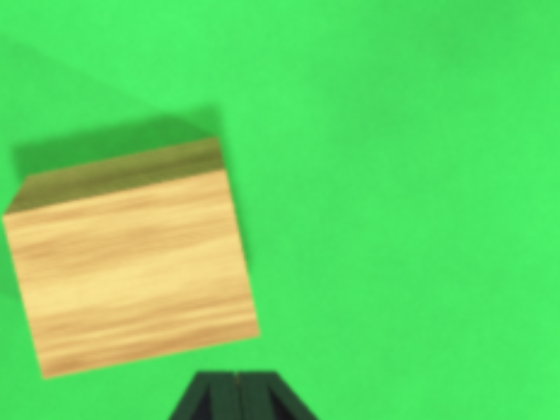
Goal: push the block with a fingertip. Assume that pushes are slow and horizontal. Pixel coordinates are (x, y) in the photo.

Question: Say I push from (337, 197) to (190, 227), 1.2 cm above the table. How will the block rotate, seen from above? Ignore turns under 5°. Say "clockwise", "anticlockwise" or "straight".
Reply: straight
